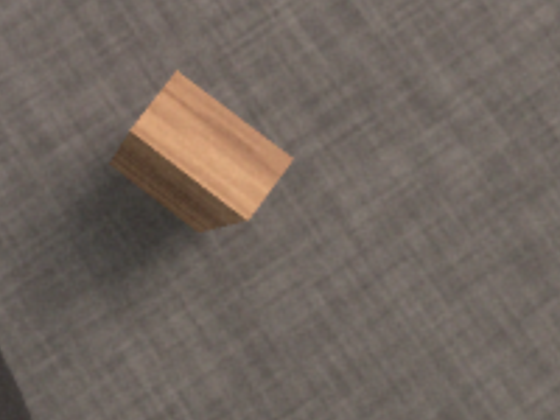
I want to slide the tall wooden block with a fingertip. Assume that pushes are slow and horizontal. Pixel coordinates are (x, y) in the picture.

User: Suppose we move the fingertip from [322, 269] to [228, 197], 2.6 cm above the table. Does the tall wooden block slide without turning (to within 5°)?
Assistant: Yes
